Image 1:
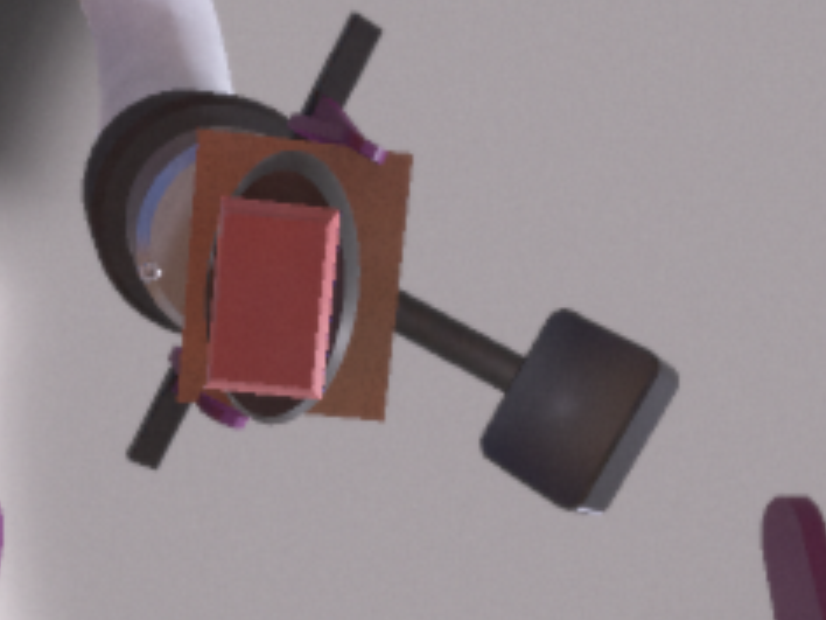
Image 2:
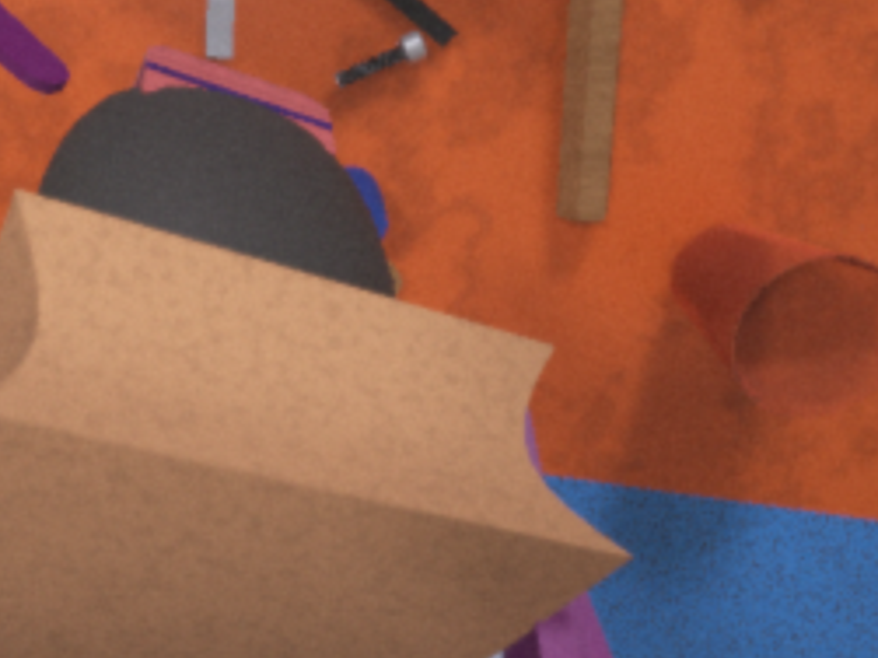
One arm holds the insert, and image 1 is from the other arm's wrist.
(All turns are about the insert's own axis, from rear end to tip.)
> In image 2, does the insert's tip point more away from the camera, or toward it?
Away

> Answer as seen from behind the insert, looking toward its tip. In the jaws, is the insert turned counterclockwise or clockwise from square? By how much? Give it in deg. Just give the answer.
21.9° clockwise

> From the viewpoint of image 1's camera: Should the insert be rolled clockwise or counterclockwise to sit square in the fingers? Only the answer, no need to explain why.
Clockwise
